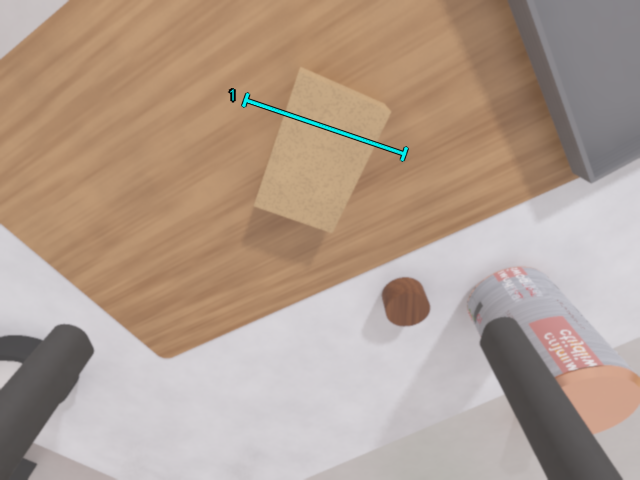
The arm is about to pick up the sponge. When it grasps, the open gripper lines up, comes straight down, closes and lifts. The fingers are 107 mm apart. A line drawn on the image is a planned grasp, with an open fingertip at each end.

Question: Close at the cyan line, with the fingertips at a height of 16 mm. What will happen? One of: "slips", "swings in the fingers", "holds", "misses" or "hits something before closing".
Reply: holds

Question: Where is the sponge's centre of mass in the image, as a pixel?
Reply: (317, 156)
